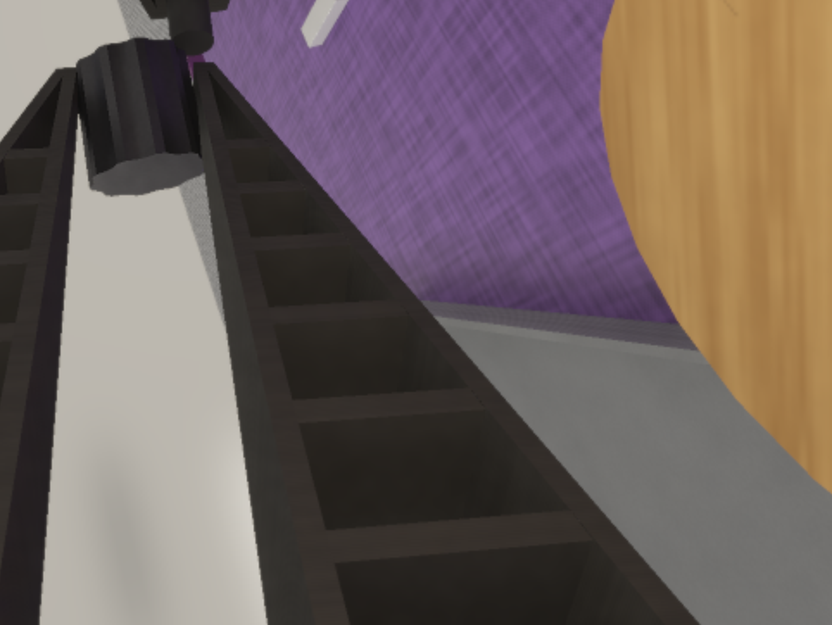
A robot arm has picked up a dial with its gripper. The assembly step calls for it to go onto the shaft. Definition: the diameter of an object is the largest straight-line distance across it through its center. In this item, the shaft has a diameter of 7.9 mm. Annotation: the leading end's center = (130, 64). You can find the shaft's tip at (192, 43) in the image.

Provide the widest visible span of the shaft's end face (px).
44 px
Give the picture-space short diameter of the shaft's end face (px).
26 px
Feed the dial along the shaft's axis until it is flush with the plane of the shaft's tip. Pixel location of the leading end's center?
(129, 50)
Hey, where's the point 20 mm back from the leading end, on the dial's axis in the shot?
(149, 172)
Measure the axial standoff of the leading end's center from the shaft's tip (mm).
3.1 mm
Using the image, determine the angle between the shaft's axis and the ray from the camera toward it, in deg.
54°
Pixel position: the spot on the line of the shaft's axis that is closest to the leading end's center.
(194, 57)
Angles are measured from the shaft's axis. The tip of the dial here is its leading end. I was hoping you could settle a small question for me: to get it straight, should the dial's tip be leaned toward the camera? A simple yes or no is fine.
No
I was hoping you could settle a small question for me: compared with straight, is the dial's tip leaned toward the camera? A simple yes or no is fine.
Yes
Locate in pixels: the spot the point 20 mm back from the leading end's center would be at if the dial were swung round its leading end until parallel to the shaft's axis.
(136, 166)
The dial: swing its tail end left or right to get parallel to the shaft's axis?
left
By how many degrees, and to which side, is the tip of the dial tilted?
6° to the left
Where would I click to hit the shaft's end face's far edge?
(192, 55)
